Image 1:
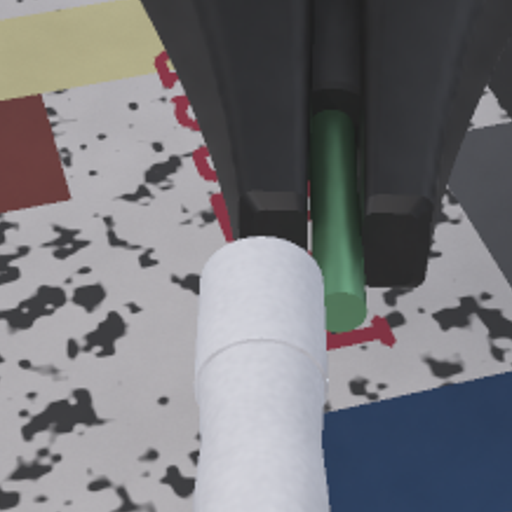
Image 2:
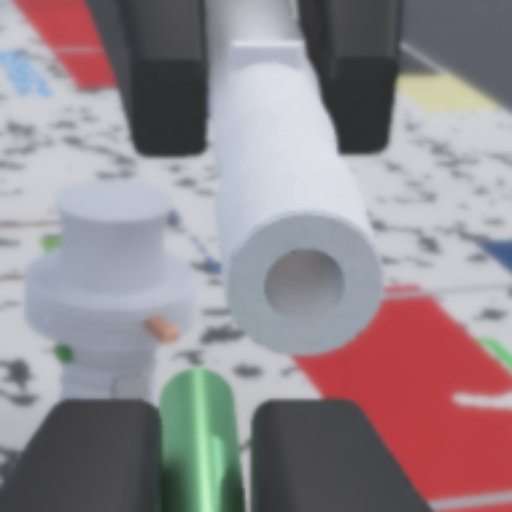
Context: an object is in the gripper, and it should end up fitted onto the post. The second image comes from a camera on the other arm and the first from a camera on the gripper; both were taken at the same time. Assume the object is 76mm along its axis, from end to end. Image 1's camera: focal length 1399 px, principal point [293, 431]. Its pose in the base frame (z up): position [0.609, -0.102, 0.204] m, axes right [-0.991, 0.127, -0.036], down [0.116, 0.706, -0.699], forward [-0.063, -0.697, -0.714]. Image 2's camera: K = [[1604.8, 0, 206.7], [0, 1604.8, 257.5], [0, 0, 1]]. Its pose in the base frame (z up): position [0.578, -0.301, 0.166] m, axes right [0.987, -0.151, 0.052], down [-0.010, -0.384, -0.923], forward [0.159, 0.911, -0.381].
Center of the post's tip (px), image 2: [196, 402]
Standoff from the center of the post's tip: 4 mm
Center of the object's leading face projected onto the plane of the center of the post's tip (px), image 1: [261, 257]
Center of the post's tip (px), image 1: [340, 312]
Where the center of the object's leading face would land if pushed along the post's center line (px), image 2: [310, 309]
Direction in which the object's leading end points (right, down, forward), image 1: [-0.01, -0.69, 0.72]

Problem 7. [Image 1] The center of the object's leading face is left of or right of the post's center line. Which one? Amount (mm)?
Left, 7 mm

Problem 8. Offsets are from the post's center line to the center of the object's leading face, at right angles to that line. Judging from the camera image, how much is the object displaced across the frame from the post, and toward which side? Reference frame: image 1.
7 mm toward the left

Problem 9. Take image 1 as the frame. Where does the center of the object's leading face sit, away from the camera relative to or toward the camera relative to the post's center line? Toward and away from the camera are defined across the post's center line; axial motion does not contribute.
Toward

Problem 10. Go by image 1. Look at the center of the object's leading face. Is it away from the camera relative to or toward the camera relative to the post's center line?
Toward

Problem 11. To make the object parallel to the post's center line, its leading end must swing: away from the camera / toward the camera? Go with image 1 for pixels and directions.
Toward

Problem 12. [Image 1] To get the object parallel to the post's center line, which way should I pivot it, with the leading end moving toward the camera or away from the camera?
Toward
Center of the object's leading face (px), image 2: [304, 285]
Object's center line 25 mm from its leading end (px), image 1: [261, 480]
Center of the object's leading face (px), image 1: [261, 284]
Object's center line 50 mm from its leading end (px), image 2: [256, 69]
